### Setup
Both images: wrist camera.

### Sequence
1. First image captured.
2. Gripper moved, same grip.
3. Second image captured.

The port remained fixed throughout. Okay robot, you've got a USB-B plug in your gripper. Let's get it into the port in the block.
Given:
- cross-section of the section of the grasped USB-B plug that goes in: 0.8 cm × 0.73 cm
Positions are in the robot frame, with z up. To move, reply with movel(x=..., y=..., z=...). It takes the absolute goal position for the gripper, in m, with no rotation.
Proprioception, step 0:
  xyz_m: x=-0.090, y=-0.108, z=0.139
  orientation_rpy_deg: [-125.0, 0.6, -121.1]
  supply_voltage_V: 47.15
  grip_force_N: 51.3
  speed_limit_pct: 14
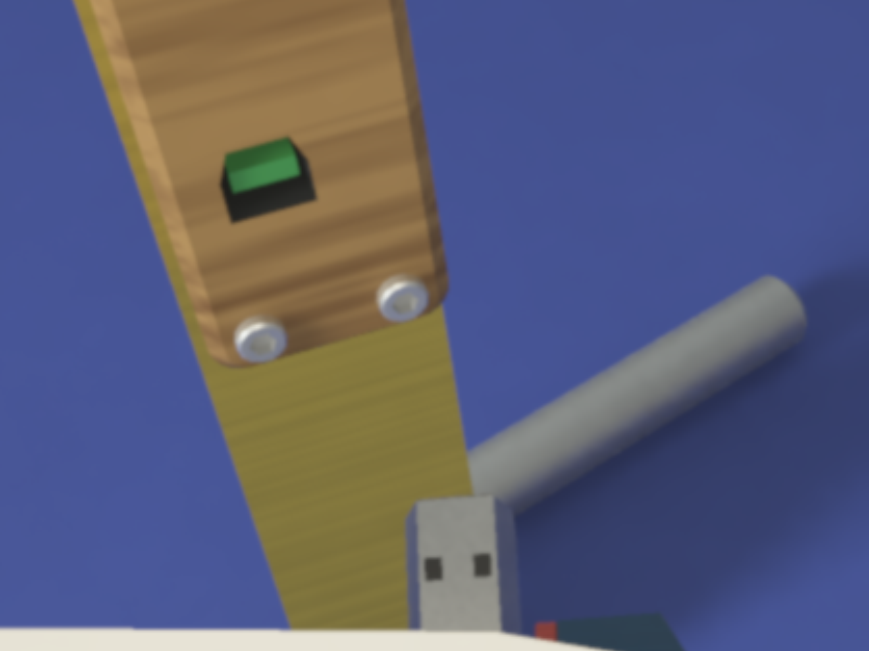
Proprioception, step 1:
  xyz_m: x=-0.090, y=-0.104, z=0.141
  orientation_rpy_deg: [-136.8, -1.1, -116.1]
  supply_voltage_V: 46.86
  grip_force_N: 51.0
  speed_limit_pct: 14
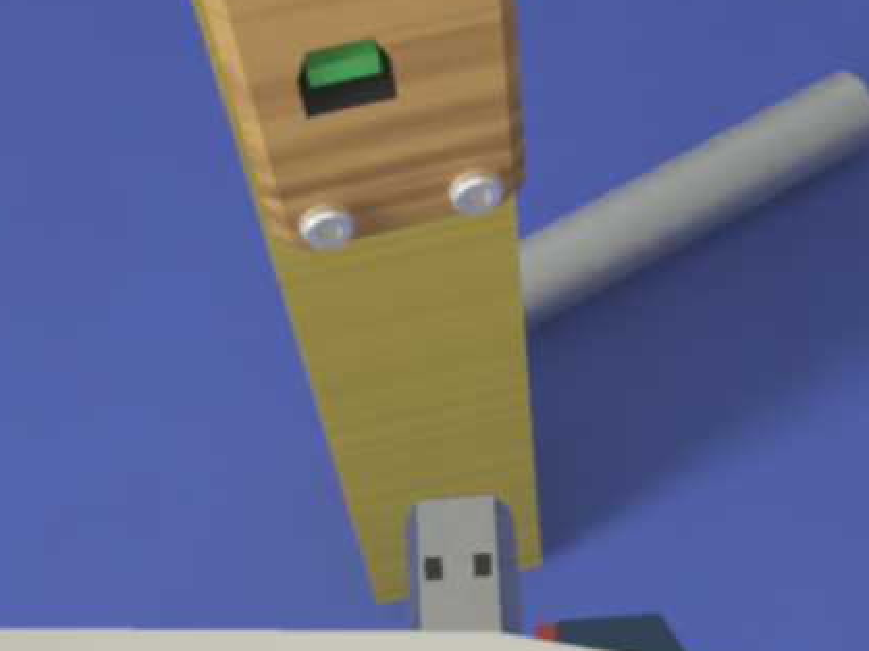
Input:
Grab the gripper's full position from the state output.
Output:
x=-0.090, y=-0.104, z=0.141
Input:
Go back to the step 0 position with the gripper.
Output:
movel(x=-0.090, y=-0.108, z=0.139)
